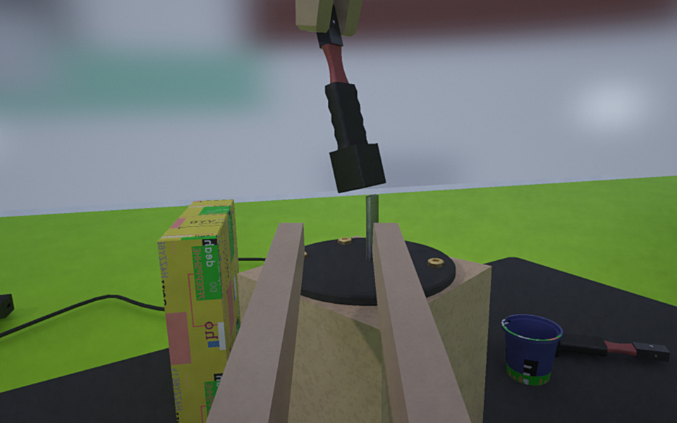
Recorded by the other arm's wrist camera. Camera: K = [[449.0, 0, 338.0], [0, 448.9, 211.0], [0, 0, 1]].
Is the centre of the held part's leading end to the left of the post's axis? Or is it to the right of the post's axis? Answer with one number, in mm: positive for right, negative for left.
-3.8

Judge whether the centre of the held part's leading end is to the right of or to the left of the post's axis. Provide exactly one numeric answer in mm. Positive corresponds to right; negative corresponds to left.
-3.8

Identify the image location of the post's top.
(372, 195)

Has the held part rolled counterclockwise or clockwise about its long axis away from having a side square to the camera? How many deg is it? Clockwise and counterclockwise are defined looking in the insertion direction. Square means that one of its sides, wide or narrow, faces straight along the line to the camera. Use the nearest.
33 deg clockwise

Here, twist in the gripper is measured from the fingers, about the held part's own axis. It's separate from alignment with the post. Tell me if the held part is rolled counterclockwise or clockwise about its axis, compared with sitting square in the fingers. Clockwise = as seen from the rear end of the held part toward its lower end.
Counterclockwise

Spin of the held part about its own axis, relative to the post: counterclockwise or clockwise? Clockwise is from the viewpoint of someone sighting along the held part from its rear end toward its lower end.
Counterclockwise

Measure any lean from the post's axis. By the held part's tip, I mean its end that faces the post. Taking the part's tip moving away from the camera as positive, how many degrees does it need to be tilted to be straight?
10°

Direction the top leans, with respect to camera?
Away from the camera.

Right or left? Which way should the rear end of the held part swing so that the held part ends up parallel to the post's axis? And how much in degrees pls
12 deg right

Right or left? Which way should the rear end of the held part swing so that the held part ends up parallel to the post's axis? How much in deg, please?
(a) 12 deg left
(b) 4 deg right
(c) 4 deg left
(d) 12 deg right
d

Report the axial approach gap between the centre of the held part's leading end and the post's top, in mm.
2.4

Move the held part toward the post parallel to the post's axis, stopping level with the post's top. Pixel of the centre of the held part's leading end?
(362, 194)

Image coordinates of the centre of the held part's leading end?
(362, 188)
